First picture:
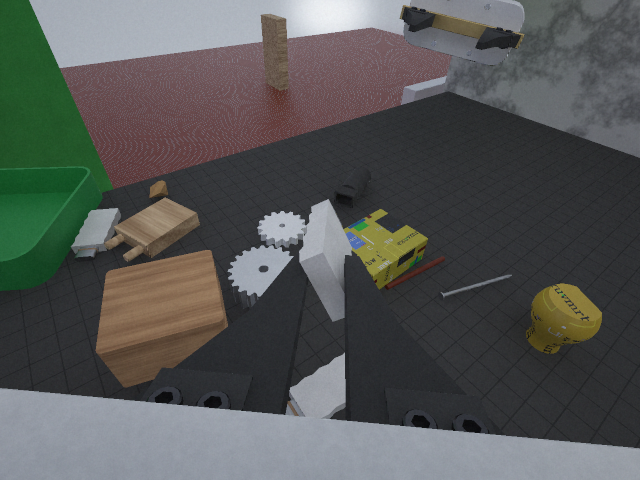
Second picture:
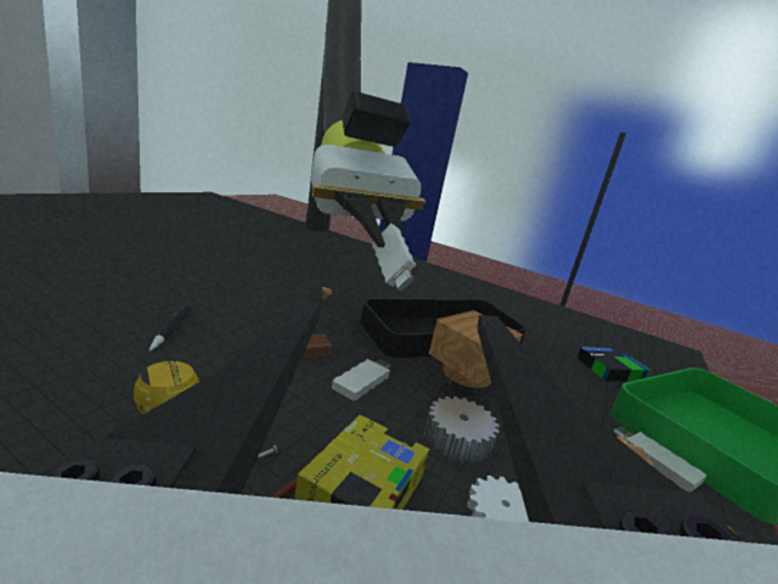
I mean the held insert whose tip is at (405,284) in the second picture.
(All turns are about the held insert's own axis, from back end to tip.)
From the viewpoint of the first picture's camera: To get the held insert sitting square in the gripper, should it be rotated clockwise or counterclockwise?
clockwise

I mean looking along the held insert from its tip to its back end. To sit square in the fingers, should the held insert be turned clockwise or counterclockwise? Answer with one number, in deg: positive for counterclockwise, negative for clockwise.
29.2
